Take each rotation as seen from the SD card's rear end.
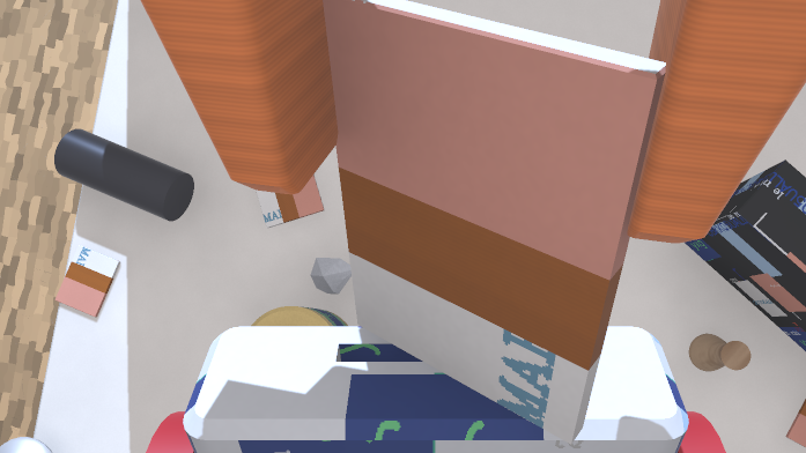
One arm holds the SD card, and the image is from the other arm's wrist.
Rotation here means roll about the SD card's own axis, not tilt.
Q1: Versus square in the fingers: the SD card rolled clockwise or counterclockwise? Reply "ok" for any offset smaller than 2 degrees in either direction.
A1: clockwise
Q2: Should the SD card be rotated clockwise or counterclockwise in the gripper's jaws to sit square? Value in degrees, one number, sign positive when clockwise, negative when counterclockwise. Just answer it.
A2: -23.8
